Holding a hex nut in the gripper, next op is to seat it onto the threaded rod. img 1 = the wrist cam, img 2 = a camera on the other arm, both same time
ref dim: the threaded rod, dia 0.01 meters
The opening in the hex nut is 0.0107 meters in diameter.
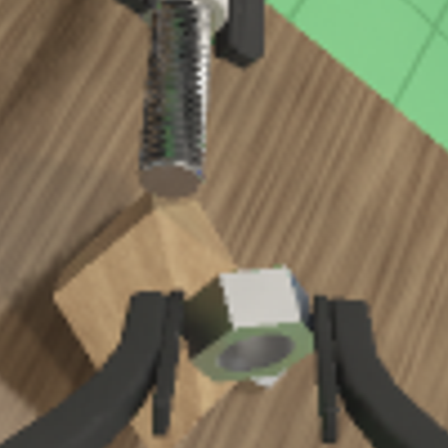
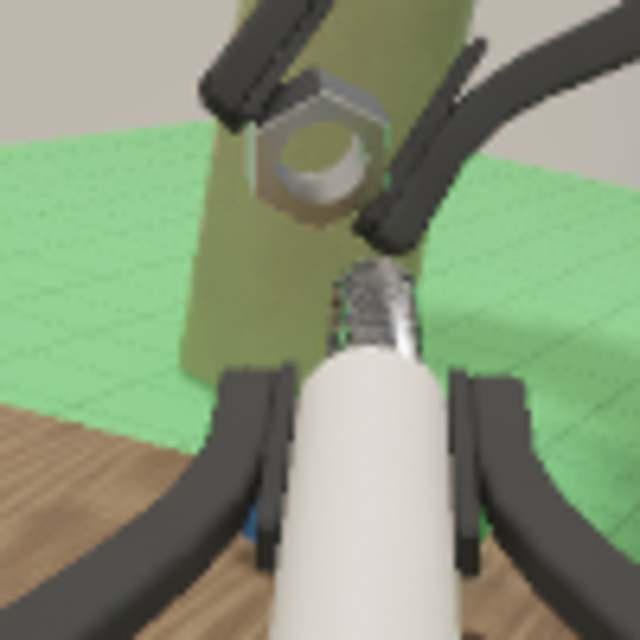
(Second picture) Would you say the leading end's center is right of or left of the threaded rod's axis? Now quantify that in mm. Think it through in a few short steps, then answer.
Leading end at (322, 163), threaded rod at (375, 298)
Gap along the axis ≈ 20.7 mm
Pushed straight on, it lands at (315, 215)
Its miss has a component of 66.2 px left
Scale that way ≈ 9.07 px/mm
Offset = 66.2 / 9.07 = 7.3 mm
Answer: left, 7.3 mm
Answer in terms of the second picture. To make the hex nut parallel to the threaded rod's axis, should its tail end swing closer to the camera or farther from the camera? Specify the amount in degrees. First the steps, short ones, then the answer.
Leading end at (322, 163)
10 mm back along its center line: (309, 129)
If it were straight, that would be at (325, 141)
The difference has a component of 10.5 px closer to the camera
At about 7.74 px/mm, that's 10.5 / 7.74 = 1.4 mm
Its tail end leans asin(1.4 / 10) = 8° that way, so its leading end points farther from the camera
Answer: farther, 8 degrees
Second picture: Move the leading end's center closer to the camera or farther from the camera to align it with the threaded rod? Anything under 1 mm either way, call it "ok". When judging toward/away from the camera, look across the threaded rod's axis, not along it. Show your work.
The second picture: leading end at (322, 163), threaded rod at (375, 298)
The first picture: leading end at (242, 298), threaded rod at (170, 181)
Let g be the gap along the axis, d the offset away from the second picture's camera, and s the offset to the right in the second picture
s ≈ -7.3 mm
In the second picture it looks 16.0 mm out along the axis: 0.34 g - 0.94 d - 0.05 s = 16.0
In the first picture it looks 15.2 mm out along the axis: 0.83 g + 0.47 d - 0.3 s = 15.2
Solving: g = 20.8 mm, d = -9.1 mm
Answer: farther
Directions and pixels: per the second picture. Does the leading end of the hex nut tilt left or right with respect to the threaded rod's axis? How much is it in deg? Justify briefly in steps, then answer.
Leading end at (322, 163)
10 mm back along its center line: (309, 129)
If it were straight, that would be at (325, 141)
The difference has a component of 16.7 px left
At about 8.05 px/mm, that's 16.7 / 8.05 = 2.1 mm
Its tail end leans asin(2.1 / 10) = 12° that way, so its leading end points right
Answer: right, 12 degrees
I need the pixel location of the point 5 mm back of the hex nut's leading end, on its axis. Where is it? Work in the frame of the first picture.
(250, 330)
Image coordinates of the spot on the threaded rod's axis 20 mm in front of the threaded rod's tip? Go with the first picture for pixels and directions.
(161, 301)
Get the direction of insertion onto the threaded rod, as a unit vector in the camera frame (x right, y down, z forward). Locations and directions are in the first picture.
[0.05, -0.88, 0.47]
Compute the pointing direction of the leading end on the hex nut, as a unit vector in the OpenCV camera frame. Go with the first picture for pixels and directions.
[-0.20, -0.87, 0.45]
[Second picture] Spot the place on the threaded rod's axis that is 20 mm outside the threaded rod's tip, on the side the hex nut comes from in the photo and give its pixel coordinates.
(377, 241)
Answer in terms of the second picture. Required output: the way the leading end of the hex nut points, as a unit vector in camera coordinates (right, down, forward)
[0.17, 0.51, -0.84]
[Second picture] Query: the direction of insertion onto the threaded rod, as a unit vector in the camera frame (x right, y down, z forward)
[-0.03, 0.38, -0.92]
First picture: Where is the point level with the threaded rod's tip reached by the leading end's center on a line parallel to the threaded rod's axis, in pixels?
(247, 173)
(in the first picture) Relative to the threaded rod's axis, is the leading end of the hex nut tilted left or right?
left
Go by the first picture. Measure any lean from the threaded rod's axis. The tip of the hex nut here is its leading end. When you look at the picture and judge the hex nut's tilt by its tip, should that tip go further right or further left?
The tip should go further right.
